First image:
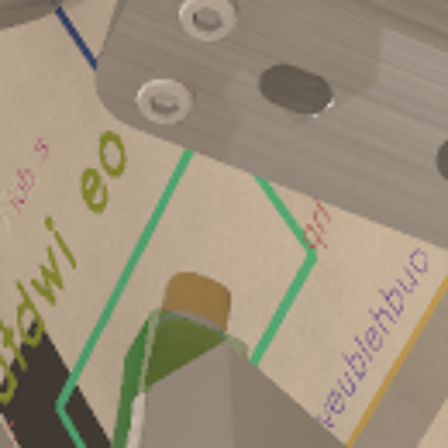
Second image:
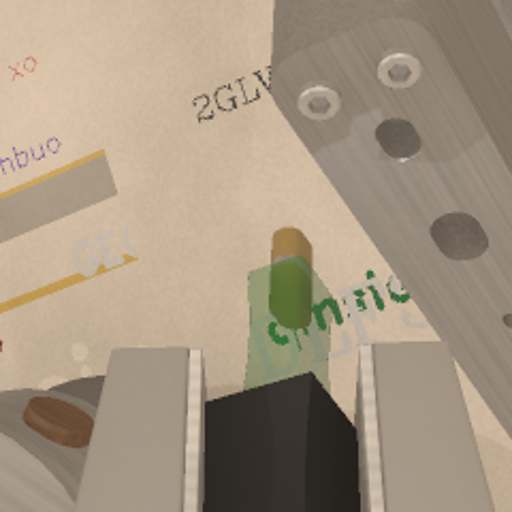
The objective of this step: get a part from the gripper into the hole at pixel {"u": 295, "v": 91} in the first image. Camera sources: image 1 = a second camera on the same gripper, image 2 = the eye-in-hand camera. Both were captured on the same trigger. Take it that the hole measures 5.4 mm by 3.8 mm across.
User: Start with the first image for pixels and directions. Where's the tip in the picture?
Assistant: (199, 291)
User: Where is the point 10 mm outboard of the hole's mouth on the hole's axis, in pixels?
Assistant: (279, 186)
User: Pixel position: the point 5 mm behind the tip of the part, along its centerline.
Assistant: (188, 347)
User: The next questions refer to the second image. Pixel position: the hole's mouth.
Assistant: (398, 139)
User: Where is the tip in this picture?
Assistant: (292, 243)
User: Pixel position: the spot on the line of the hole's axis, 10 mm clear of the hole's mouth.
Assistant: (403, 212)
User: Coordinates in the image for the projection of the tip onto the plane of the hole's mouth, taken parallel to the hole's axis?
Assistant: (294, 167)
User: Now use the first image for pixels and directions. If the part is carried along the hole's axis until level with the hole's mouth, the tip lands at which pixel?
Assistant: (220, 187)
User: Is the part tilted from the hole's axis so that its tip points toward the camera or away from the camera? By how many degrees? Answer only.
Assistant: Toward, 0.3°
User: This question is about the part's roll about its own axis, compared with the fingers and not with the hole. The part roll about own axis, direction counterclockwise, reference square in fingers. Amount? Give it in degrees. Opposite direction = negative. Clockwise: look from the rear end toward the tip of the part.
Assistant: 26.1
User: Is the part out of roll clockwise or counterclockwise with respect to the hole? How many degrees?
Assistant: Clockwise, 2.0°
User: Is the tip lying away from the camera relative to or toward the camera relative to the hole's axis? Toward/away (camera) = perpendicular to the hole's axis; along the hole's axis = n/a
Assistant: Away
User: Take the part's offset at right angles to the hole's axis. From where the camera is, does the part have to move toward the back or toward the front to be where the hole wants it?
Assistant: front
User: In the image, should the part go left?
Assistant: No
